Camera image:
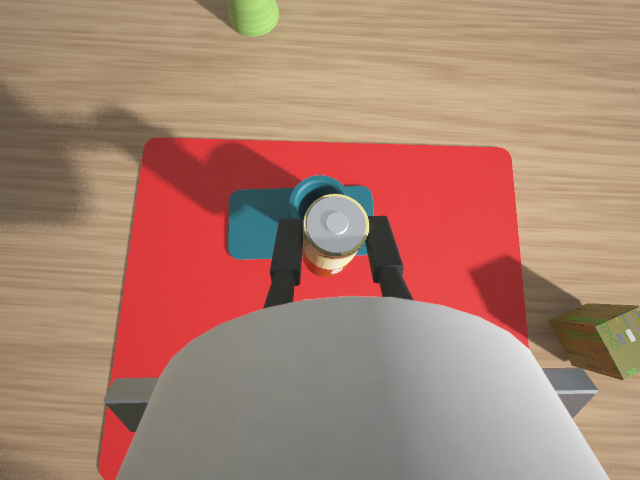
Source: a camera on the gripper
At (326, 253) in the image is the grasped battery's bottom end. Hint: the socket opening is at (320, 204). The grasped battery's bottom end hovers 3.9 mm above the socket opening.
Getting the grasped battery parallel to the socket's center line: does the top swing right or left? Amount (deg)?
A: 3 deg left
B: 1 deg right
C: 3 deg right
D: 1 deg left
A
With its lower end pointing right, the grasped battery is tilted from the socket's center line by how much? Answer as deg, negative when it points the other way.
-3
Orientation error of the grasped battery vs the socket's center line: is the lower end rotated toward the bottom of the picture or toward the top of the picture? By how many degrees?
Down, 7 deg
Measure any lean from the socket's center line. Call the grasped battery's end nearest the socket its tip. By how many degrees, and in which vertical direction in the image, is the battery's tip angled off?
7° down
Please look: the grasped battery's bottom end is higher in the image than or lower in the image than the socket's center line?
Lower
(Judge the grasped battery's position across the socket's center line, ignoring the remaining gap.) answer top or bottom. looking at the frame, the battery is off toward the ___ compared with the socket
bottom
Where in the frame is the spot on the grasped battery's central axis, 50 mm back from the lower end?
(336, 223)
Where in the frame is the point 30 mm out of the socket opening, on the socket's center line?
(320, 187)
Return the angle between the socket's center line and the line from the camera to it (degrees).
16 deg
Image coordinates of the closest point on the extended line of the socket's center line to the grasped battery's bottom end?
(320, 202)
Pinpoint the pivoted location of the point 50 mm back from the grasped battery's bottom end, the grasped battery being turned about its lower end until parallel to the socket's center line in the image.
(329, 238)
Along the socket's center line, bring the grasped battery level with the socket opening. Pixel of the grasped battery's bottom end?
(325, 254)
